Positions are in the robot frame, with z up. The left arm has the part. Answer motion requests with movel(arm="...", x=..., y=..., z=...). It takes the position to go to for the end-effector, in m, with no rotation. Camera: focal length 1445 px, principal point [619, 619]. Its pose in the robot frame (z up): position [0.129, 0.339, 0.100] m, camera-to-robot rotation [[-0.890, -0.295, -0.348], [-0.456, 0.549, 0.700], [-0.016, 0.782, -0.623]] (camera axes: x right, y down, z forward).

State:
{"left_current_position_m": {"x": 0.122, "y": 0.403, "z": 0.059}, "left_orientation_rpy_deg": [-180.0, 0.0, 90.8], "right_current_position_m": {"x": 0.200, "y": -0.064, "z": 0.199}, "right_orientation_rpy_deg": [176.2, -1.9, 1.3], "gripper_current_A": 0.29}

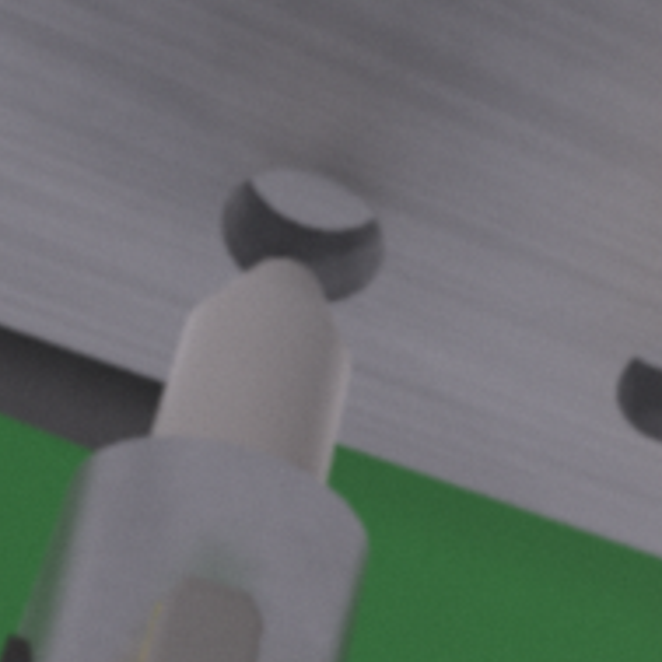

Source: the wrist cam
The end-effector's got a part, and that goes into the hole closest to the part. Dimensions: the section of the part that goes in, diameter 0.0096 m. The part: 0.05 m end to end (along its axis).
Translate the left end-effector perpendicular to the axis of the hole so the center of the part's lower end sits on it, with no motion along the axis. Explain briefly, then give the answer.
Now at {"x": 0.122, "y": 0.403, "z": 0.059}
Move by {"x": 0.000, "y": -0.002, "z": 0.000}
x: 0.122 + 0.000 = 0.122
y: 0.403 - 0.002 = 0.401
z: 0.059 + 0.000 = 0.059
Answer: movel(arm="left", x=0.122, y=0.401, z=0.059)
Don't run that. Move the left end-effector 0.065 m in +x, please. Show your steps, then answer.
Now at {"x": 0.122, "y": 0.403, "z": 0.059}
Move by {"x": 0.065, "y": 0.000, "z": 0.000}
x: 0.122 + 0.065 = 0.187
y: 0.403 + 0.000 = 0.403
z: 0.059 + 0.000 = 0.059
Answer: movel(arm="left", x=0.187, y=0.403, z=0.059)
